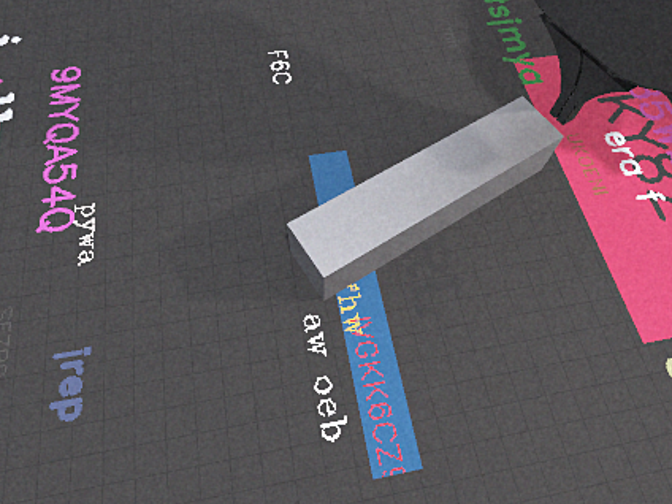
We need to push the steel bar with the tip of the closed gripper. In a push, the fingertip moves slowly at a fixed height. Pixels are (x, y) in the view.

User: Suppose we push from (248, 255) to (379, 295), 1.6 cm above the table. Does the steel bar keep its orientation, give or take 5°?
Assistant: No.
